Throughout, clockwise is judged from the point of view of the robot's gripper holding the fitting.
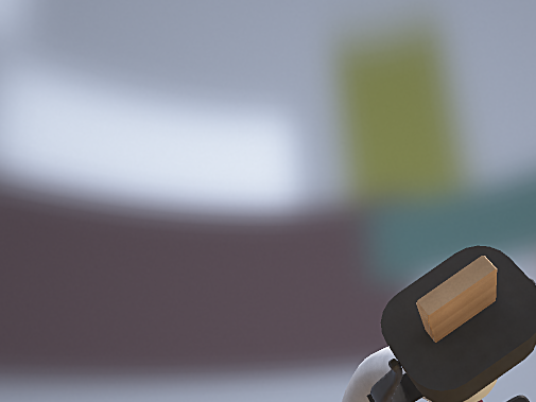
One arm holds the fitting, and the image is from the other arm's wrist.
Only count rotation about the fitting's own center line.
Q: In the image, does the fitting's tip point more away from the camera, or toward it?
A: Toward

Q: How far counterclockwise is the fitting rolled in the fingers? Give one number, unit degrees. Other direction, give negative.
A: -5
